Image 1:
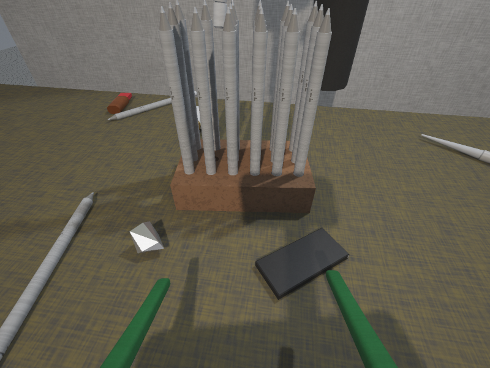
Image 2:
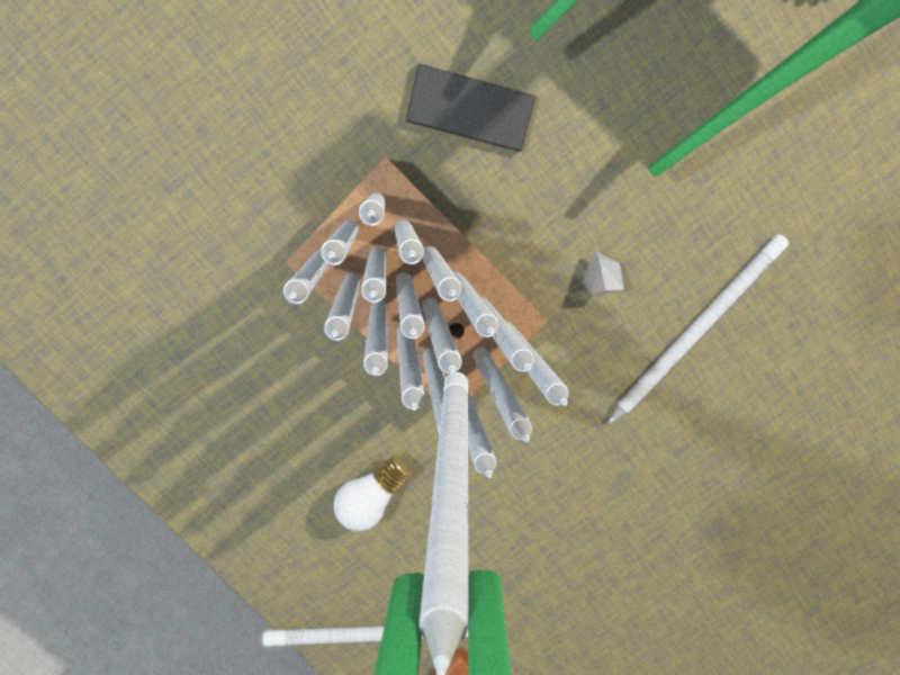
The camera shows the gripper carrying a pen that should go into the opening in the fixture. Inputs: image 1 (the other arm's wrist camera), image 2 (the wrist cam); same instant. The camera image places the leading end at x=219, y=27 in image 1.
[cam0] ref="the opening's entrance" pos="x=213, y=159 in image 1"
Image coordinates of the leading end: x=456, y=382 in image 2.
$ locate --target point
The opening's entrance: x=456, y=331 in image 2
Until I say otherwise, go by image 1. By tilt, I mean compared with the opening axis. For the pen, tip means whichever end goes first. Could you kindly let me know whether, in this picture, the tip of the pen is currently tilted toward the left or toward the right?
The tip is tilted toward the left.
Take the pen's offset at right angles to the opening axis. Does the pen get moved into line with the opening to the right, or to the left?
left
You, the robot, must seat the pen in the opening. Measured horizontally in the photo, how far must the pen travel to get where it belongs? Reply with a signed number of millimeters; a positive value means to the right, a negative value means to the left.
-9.8 mm
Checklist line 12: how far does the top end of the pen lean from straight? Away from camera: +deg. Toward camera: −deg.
6°
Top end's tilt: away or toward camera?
away
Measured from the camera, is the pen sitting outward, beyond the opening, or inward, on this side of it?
Outward
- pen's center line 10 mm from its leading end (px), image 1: x=220, y=6
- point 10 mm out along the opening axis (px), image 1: x=212, y=148
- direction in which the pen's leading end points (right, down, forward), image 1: [-0.08, 0.82, 0.57]
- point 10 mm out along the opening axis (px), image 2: x=458, y=336
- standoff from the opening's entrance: 88.7 mm
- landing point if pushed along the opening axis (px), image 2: x=435, y=322
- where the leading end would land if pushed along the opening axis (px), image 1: x=226, y=156
